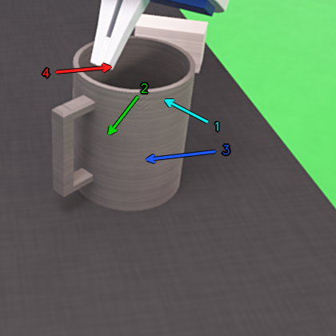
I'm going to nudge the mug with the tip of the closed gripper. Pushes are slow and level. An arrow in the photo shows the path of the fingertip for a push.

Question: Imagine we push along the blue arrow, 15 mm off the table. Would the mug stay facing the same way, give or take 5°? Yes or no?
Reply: Yes
